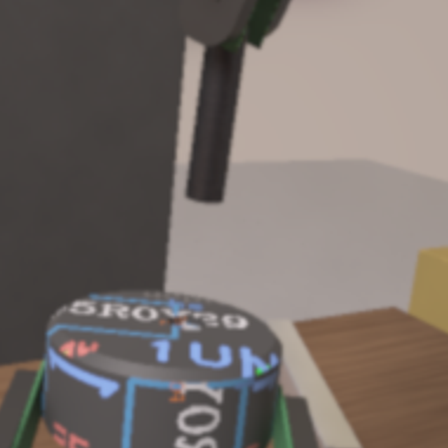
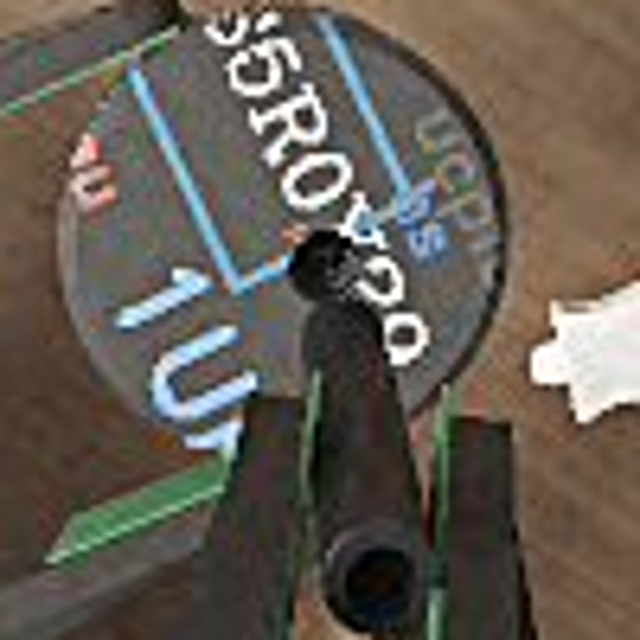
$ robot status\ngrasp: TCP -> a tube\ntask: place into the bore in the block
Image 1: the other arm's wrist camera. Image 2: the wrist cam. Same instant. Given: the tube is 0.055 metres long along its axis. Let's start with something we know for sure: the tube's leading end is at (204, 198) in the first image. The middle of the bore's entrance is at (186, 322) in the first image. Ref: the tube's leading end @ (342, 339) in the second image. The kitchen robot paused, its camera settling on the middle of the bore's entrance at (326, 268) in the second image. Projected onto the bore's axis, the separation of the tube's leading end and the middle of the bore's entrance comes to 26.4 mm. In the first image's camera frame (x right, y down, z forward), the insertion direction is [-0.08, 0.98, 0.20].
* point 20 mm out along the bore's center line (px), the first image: (196, 228)
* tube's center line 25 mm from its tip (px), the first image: (221, 71)
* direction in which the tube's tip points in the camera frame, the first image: [-0.11, 0.96, 0.26]
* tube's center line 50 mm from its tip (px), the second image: (376, 551)
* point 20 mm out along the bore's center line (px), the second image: (344, 308)
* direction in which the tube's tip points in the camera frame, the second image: [-0.05, -0.09, 1.00]
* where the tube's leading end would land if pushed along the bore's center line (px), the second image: (319, 281)
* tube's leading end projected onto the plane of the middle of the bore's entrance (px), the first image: (191, 324)
